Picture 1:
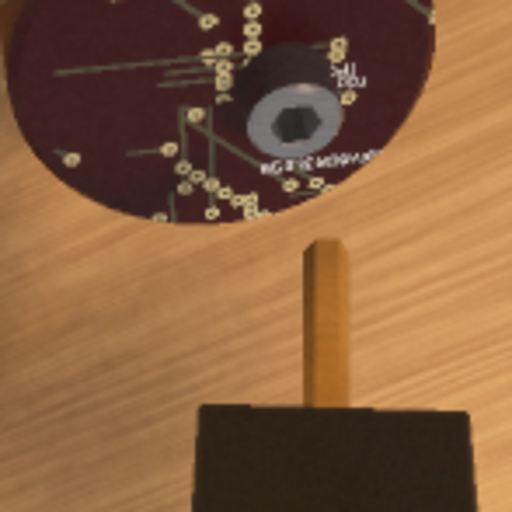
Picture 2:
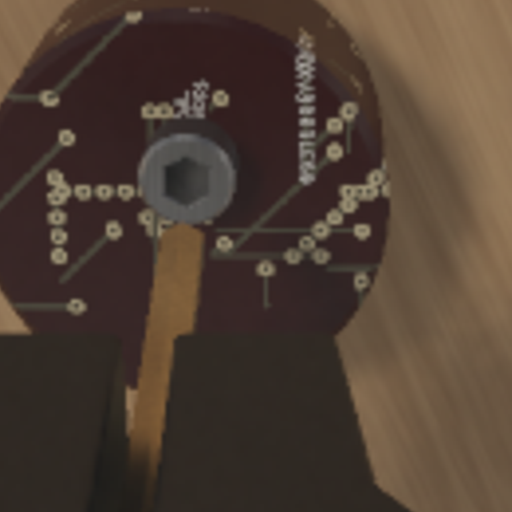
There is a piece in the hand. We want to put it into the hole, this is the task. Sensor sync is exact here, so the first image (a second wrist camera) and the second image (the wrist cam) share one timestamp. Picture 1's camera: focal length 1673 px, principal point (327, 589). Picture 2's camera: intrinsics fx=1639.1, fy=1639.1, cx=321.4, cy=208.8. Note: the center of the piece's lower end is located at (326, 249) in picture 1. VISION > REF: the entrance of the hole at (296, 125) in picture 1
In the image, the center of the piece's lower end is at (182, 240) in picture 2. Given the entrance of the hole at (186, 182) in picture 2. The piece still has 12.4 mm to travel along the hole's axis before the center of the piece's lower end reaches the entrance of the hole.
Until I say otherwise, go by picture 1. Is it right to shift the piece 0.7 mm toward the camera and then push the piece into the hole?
No. Swing the piece's rear end 11° right and 2° away from the camera, pivoting on its tip. Then make that move, and guide it straight in.
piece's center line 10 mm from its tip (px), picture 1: (326, 353)
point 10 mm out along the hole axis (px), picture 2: (175, 228)
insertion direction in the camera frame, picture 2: [0.00, -0.35, 0.94]
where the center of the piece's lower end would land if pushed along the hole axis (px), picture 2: (195, 182)
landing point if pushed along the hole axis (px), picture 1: (295, 133)

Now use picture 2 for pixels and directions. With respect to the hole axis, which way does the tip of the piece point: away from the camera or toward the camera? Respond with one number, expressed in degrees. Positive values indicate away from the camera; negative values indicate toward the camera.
-11

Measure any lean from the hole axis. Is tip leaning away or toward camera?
toward
